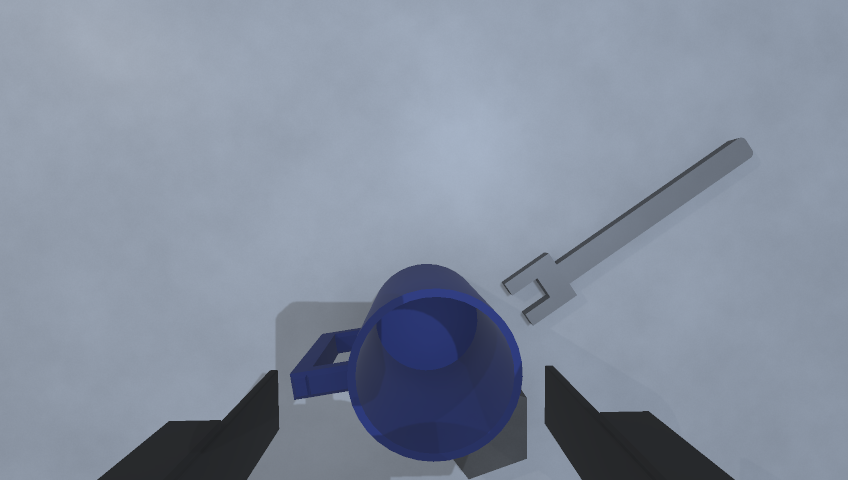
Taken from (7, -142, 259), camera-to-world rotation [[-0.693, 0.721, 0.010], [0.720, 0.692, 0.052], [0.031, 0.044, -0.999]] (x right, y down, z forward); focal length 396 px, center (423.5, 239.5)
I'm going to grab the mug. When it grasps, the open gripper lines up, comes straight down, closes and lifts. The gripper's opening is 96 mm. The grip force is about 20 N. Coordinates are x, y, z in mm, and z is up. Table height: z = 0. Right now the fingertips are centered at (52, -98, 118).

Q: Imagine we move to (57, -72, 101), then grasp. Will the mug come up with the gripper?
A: No

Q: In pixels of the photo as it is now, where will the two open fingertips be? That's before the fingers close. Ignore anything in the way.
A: (331, 432) and (565, 427)

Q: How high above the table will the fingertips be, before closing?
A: 101 mm

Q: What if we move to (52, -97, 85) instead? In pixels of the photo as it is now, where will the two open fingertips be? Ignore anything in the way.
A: (305, 366) and (520, 362)

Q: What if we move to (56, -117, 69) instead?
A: (278, 332) and (476, 329)

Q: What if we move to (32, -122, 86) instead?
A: (296, 296) and (513, 294)
